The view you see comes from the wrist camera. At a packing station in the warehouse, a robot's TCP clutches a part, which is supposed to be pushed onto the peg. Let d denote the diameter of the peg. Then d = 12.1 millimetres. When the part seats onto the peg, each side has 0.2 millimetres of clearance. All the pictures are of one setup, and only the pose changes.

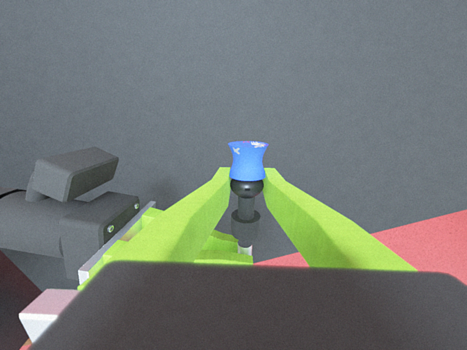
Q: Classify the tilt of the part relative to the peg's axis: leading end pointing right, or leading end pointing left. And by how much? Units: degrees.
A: 0°
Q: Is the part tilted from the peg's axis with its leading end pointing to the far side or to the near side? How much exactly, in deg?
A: 0°
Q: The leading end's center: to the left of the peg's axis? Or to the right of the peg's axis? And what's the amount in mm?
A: 0.0 mm
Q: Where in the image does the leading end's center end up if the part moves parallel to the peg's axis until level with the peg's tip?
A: (244, 242)

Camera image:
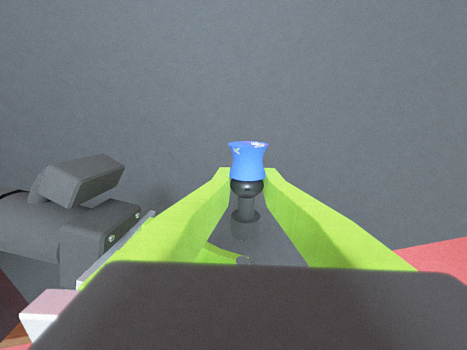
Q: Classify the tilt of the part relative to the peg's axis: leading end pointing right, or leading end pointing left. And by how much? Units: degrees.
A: right, 5°
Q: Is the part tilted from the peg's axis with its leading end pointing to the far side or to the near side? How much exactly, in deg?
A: far side, 3°
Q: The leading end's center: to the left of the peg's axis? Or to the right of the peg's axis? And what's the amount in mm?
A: left, 1.1 mm
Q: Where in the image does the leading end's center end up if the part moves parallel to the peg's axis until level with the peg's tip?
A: (241, 258)

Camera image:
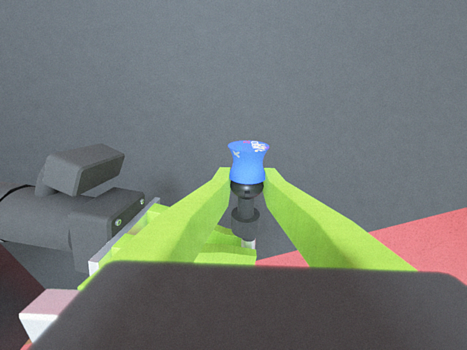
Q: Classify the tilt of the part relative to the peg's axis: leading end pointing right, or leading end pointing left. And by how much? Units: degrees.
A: left, 1°
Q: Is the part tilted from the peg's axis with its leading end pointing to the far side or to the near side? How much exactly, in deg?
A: far side, 6°
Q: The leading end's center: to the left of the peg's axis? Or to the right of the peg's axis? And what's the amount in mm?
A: left, 3.2 mm
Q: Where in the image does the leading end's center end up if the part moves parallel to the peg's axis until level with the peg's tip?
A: (244, 236)
